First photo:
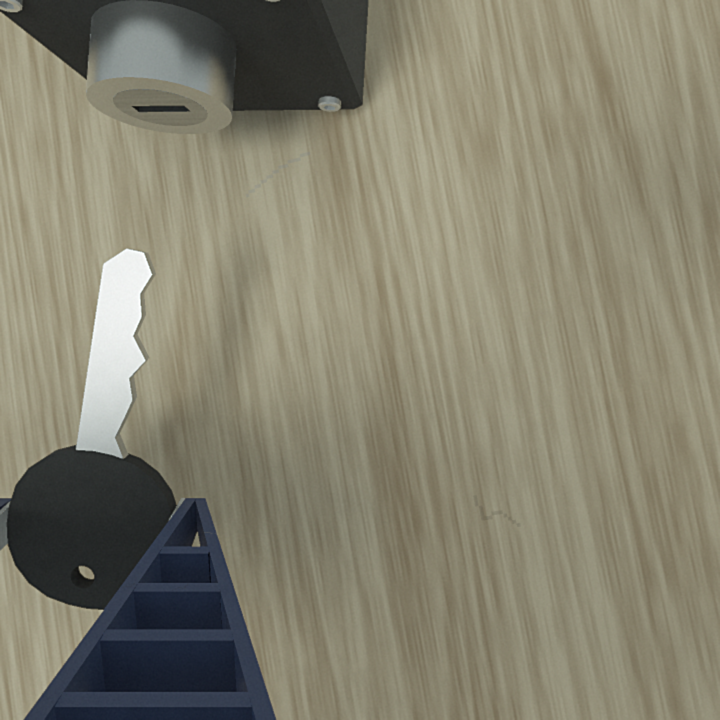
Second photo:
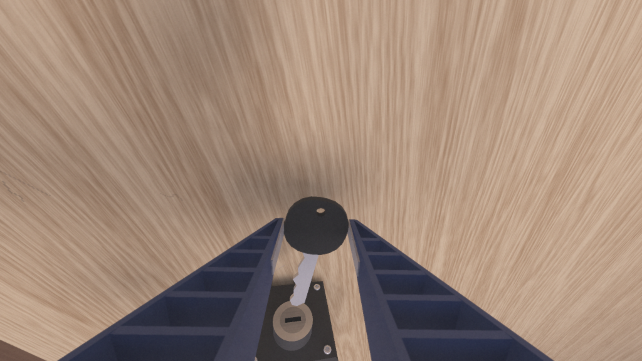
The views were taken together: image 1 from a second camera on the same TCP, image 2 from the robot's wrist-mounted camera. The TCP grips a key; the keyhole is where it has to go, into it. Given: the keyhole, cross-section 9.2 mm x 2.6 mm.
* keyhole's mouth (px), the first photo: (161, 108)
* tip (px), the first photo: (137, 251)
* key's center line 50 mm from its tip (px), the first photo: (91, 544)
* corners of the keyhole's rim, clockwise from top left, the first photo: (131, 105), (184, 104), (190, 111), (138, 112)
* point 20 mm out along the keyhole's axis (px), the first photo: (152, 230)
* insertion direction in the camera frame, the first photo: [0.06, -1.00, 0.04]
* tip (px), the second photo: (294, 303)
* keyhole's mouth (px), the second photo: (293, 319)
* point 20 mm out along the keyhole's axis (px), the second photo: (293, 300)
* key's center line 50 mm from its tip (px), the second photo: (317, 220)
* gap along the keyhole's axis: 24.2 mm
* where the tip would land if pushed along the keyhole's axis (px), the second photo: (293, 327)
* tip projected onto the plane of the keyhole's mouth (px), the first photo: (148, 98)

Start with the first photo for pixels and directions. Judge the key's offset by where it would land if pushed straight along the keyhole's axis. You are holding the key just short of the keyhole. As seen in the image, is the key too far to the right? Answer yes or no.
No

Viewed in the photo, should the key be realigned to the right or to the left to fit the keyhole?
Right

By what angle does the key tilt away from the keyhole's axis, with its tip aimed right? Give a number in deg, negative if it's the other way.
+5

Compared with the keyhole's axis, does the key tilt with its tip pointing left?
no

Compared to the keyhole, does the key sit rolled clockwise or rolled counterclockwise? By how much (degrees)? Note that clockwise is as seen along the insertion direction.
clockwise, 10 deg

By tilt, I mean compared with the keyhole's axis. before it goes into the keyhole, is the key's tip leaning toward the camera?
yes

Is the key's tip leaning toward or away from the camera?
It's leaning toward the camera.

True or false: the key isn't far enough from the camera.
True

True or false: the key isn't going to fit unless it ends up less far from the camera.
False

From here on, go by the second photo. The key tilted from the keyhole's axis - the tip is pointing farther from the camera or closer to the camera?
closer

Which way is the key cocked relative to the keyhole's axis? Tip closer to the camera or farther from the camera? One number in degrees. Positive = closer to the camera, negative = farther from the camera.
+12
